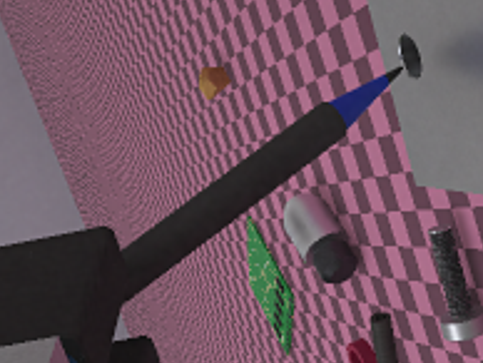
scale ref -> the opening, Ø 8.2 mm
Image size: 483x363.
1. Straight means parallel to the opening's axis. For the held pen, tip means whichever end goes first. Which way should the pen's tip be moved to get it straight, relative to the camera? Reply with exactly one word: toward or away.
toward
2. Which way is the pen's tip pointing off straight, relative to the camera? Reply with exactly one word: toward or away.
away
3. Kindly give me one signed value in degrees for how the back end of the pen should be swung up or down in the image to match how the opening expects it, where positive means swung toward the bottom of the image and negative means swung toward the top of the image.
-16°
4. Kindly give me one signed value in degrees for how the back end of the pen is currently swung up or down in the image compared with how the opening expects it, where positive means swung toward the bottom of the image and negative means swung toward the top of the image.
+16°
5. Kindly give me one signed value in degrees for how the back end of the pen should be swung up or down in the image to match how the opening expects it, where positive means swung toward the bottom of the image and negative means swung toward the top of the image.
-16°
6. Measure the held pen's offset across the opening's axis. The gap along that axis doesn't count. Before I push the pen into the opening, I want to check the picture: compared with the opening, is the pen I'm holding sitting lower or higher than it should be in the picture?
lower
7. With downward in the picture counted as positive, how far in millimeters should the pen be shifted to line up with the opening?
-1.3 mm
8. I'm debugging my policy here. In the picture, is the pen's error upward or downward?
Downward
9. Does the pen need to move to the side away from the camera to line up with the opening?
Yes
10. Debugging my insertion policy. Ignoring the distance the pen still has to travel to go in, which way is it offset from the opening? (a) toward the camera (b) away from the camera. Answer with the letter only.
a
